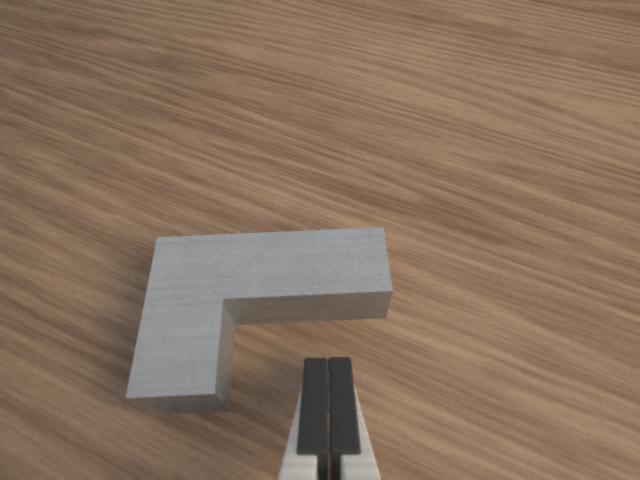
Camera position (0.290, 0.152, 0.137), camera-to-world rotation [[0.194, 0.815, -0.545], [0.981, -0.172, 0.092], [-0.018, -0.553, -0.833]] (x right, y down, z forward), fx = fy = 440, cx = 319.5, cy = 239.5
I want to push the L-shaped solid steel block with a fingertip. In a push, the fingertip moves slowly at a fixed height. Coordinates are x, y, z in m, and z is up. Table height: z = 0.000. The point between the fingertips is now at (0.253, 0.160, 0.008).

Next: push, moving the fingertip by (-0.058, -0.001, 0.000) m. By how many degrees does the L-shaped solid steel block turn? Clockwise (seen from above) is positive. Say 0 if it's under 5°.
-50

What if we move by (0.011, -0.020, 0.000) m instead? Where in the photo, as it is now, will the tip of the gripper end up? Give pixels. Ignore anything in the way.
(265, 430)

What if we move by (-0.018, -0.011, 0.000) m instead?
(281, 326)
